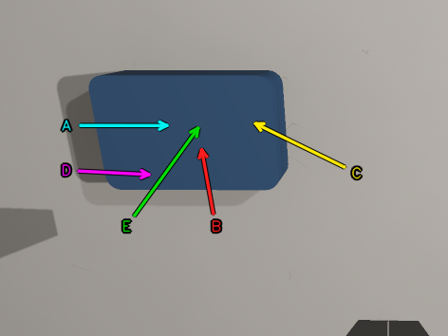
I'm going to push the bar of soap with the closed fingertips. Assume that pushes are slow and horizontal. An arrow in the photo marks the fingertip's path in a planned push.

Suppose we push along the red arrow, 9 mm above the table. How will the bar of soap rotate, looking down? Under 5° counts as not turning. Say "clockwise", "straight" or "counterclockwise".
straight
